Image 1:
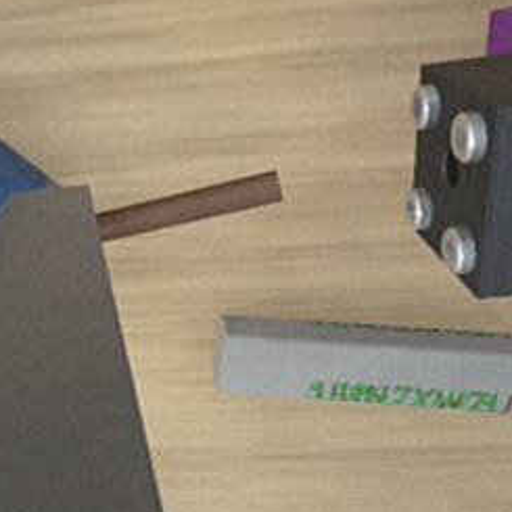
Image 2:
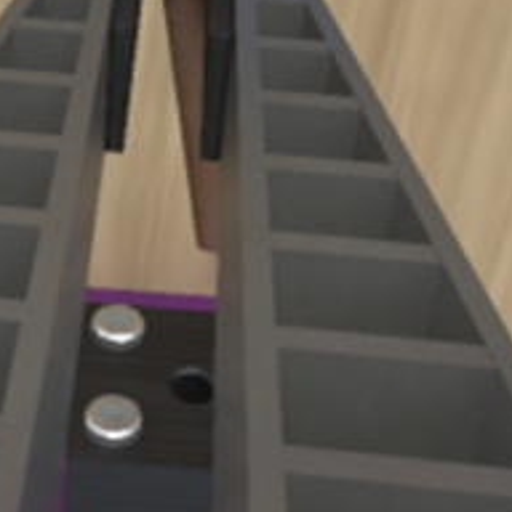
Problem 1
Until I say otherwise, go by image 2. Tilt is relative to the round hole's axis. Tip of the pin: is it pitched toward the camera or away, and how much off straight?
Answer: Toward, 6°
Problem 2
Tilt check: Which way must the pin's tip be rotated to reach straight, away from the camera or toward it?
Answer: The tip must be rotated 6° away from the camera.
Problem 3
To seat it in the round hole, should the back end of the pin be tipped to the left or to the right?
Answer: right
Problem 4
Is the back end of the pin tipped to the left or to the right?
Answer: left
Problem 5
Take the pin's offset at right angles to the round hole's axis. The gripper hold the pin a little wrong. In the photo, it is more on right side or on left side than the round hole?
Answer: Right side
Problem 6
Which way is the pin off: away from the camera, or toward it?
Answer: toward
